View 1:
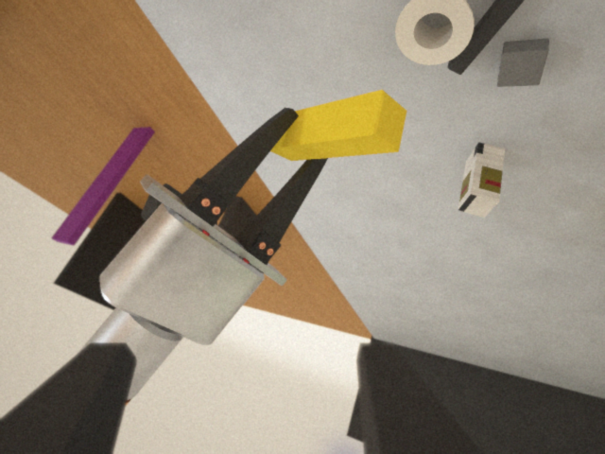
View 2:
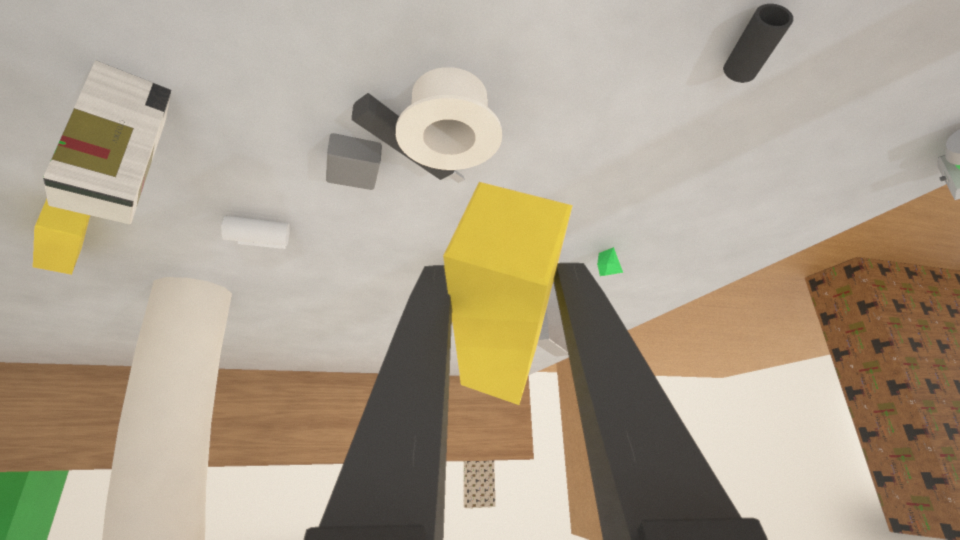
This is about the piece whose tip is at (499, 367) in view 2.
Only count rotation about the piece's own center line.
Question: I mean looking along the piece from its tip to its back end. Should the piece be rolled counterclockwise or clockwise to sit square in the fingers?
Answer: clockwise
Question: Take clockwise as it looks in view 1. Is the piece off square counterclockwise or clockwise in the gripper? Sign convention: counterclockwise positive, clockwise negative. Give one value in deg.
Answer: 21
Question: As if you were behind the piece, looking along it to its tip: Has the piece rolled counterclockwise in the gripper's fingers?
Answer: no
